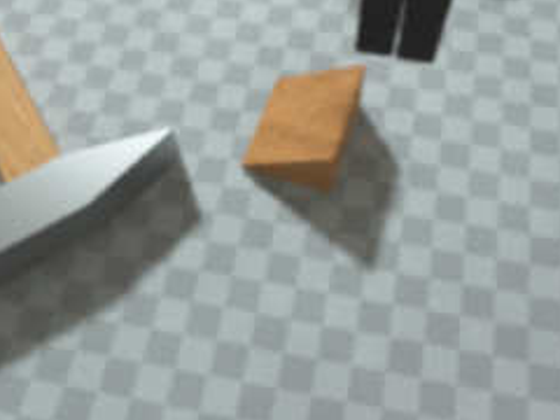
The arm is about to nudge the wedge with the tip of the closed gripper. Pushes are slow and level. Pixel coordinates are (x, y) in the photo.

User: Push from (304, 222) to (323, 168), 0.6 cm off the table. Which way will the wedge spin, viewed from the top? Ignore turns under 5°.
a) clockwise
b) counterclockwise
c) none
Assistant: b
